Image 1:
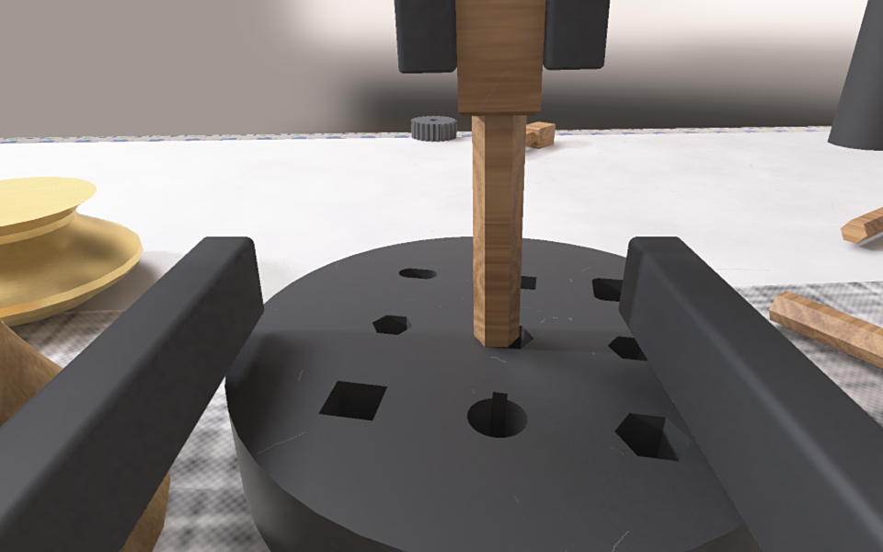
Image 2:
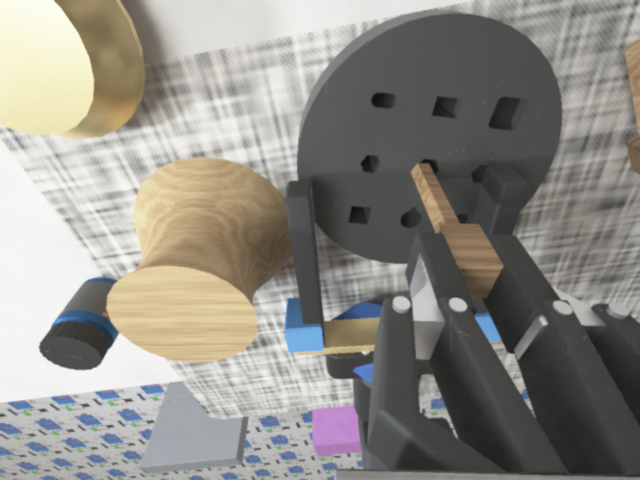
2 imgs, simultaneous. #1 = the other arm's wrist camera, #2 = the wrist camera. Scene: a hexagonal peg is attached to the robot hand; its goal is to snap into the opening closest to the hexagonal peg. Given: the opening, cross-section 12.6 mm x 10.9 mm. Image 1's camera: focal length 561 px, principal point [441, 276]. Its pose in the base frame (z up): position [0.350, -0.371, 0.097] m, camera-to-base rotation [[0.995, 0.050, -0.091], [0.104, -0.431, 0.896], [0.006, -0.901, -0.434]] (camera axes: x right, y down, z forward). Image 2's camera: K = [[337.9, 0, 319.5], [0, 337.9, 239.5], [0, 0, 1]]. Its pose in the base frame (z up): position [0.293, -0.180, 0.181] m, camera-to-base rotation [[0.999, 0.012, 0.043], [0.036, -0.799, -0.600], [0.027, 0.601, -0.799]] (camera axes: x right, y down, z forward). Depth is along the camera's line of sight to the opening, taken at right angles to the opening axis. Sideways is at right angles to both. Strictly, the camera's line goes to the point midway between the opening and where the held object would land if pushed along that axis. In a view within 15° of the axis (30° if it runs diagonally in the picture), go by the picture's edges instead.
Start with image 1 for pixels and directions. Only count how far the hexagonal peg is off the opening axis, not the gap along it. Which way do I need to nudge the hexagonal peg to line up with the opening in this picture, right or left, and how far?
Right, 2.8 mm

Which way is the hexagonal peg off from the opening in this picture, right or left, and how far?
Left, 2.8 mm

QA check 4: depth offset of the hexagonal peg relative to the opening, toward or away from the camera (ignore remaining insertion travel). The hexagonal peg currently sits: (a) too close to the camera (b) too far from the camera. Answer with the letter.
a

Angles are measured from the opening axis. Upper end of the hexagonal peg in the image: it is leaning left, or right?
left

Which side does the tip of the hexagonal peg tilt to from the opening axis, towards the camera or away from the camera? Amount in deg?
Away, 2 degrees

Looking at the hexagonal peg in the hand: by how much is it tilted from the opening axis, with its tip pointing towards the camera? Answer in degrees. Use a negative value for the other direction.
-2

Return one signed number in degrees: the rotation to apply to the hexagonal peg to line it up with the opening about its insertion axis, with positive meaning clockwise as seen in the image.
5
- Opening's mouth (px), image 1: [508, 336]
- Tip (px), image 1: [496, 336]
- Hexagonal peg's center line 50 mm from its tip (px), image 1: [498, 129]
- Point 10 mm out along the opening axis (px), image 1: [510, 300]
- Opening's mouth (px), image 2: [427, 169]
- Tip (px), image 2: [421, 171]
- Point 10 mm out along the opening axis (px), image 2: [432, 178]
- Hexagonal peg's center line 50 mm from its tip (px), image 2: [449, 231]
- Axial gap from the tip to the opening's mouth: 0.4 mm
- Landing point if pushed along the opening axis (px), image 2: [420, 171]
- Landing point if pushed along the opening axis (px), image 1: [496, 337]
